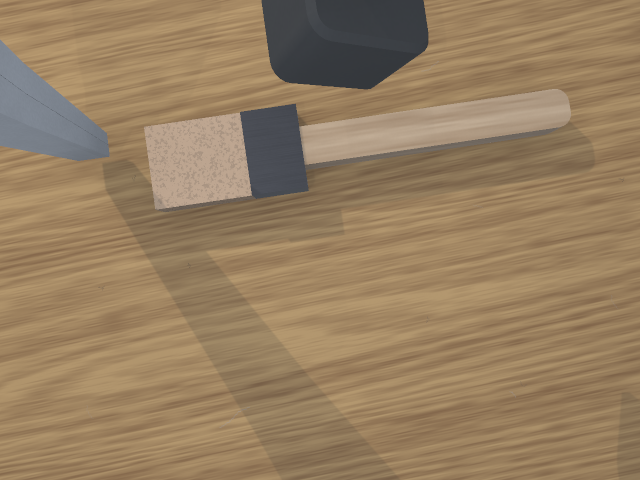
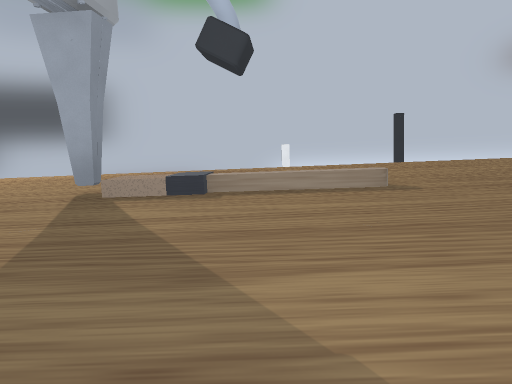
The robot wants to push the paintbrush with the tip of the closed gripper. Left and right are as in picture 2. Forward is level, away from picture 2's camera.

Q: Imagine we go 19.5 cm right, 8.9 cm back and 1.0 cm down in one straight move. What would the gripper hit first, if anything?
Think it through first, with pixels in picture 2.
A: Path of the gripper's tip: (88, 185) to (374, 205)
Height above the table: 0.6 cm to -0.4 cm
After 2.1 cm, a finger hits the paintbrush at (121, 176).
Answer: The paintbrush
